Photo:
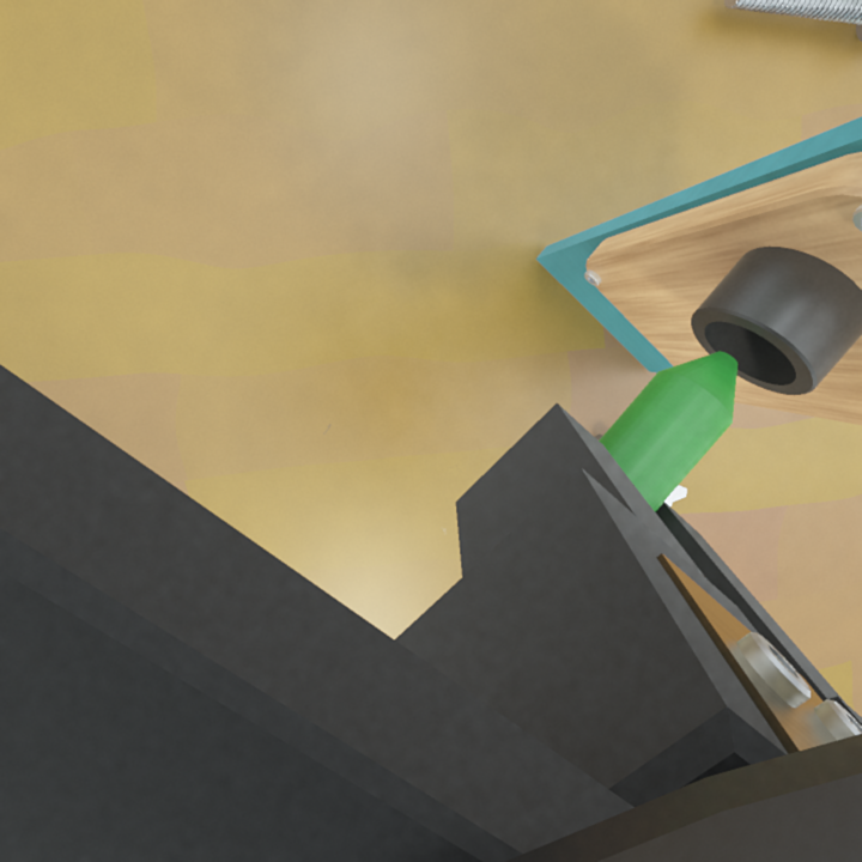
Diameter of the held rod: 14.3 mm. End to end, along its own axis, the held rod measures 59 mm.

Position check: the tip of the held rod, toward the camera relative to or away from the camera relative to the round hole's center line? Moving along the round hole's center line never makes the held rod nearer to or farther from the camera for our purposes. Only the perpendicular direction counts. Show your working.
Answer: Tip at [727, 359], round hole at [747, 353]
Gap along the axis ≈ 3.1 mm
Pushed straight in, it lands at [739, 344]
Its miss has a component of 3.1 px toward the camera
Scale that way ≈ 2.55 px/mm
Offset = 3.1 / 2.55 = 1.2 mm
=> toward

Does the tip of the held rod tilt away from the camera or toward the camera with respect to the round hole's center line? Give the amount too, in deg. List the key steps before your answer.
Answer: Tip at [727, 359]
20 mm back along its center line: [648, 450]
If it were straight, that would be at [648, 450]
The difference has a component of 0.0 px toward the camera
At about 1.11 px/mm, that's 0.0 / 1.11 = 0.0 mm
Its back end leans asin(0.0 / 20) = 0° that way
=> 0°

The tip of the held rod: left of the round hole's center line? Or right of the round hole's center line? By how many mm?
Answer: left, 2.0 mm

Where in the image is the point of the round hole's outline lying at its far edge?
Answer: [735, 368]

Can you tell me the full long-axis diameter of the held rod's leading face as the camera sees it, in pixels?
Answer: 24 px

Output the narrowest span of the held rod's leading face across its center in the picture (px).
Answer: 9 px

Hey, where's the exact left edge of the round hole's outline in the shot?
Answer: [705, 326]

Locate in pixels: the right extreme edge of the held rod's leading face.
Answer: [737, 365]

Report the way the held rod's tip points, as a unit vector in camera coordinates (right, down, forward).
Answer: [0.65, -0.76, -0.03]

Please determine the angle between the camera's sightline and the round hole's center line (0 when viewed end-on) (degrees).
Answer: 67°

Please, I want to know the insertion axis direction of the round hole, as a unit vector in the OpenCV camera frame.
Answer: [0.65, -0.76, -0.03]
